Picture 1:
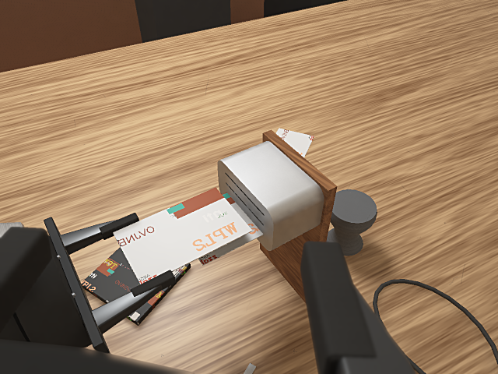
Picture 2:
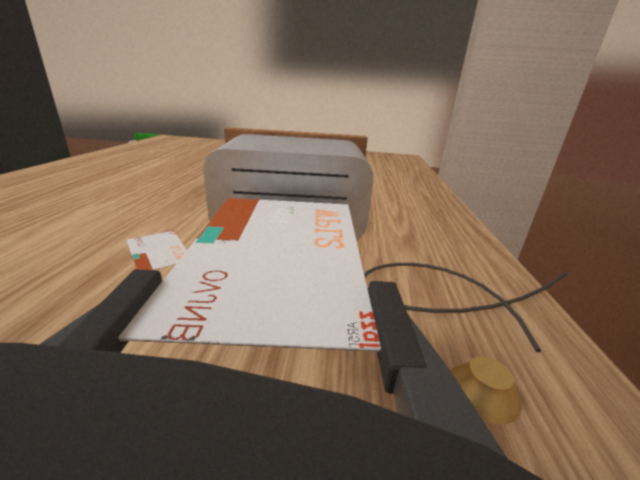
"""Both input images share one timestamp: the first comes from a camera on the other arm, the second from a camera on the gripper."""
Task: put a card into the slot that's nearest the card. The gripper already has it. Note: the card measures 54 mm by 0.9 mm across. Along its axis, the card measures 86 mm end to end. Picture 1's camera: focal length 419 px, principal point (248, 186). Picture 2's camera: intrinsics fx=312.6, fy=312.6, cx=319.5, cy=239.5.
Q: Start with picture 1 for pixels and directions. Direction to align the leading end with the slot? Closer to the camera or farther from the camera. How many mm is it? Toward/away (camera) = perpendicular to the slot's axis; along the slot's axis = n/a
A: 0.0 mm
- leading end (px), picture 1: (233, 208)
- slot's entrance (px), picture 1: (243, 203)
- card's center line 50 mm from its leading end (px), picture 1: (173, 236)
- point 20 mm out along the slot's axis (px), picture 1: (221, 213)
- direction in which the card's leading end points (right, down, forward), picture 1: [0.84, -0.38, 0.39]
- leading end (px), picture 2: (288, 202)
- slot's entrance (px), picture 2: (290, 195)
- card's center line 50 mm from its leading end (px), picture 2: (273, 257)
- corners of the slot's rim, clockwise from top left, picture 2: (234, 190), (345, 196), (344, 199), (234, 193)
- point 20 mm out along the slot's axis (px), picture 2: (286, 210)
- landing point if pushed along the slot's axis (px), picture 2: (290, 195)
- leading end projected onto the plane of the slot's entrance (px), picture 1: (243, 203)
